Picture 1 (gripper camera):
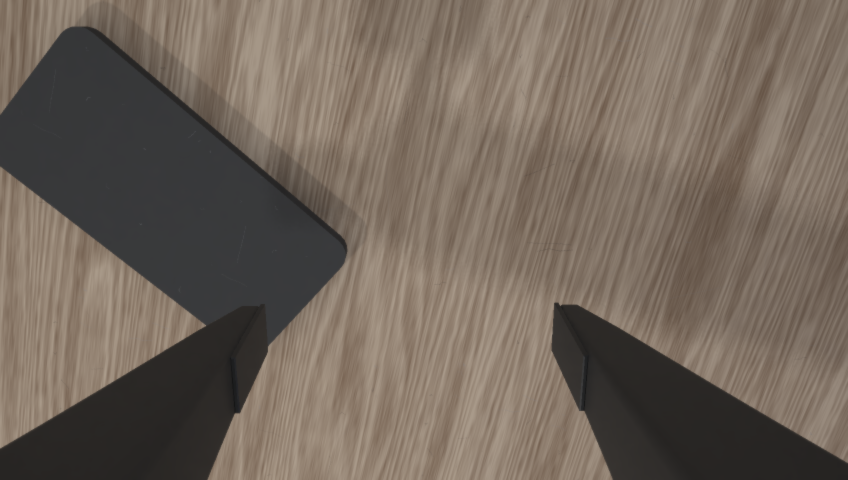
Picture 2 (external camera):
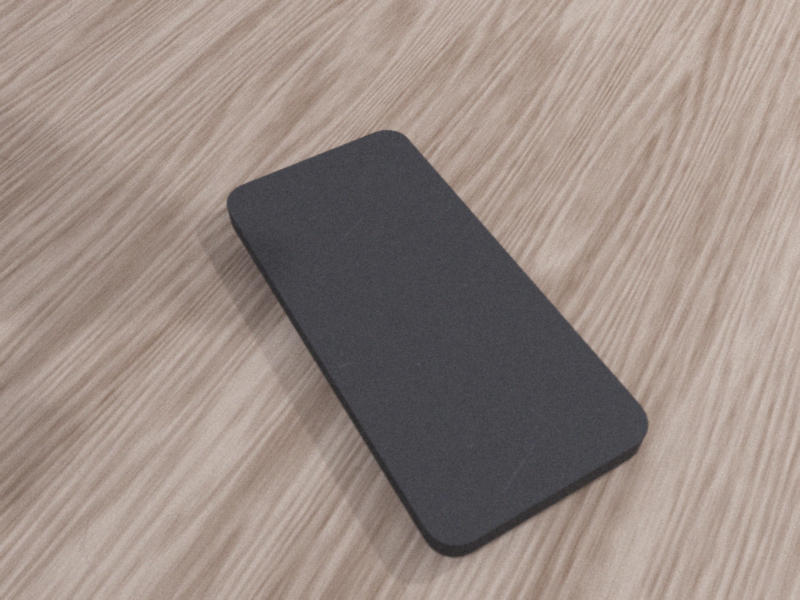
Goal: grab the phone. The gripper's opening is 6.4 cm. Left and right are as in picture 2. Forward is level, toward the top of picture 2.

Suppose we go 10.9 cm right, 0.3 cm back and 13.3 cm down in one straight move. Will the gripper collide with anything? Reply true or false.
false
